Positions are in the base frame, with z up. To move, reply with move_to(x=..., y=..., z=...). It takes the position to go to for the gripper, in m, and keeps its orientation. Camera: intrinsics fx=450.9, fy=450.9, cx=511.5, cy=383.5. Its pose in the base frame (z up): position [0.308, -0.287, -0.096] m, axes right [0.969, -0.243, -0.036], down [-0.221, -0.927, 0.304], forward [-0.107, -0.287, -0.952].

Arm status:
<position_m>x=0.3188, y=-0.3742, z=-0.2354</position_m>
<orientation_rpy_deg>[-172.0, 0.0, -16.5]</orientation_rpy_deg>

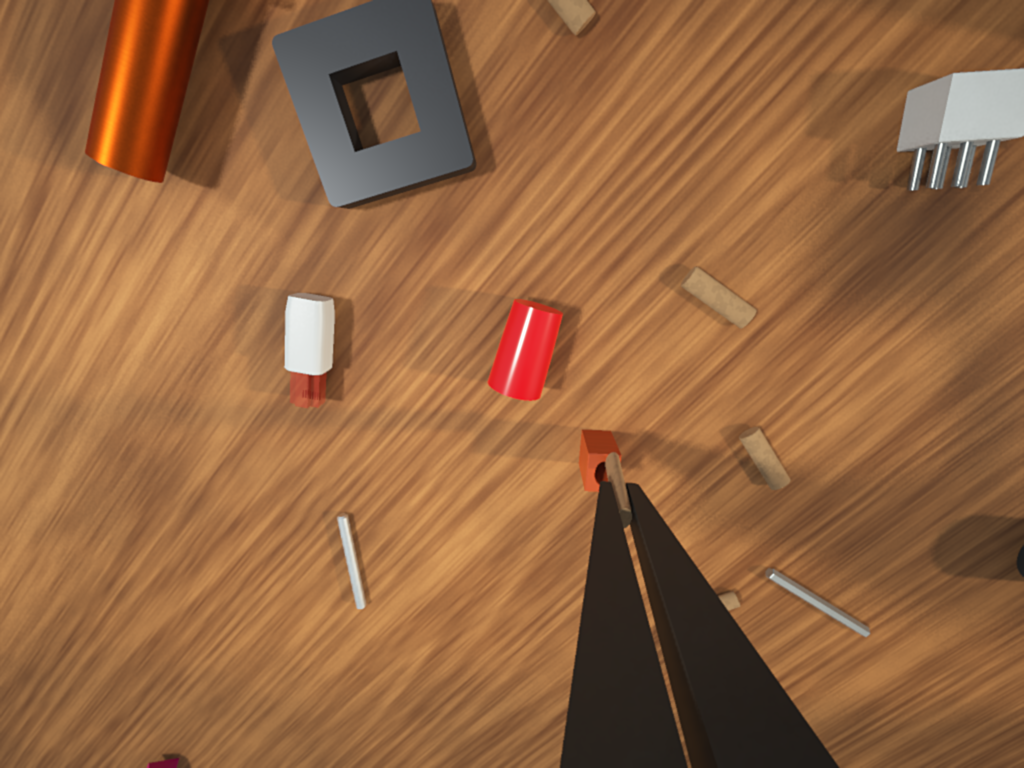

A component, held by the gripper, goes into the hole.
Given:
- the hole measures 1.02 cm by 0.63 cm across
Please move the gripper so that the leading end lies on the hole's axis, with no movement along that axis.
move_to(x=0.3146, y=-0.3797, z=-0.2354)
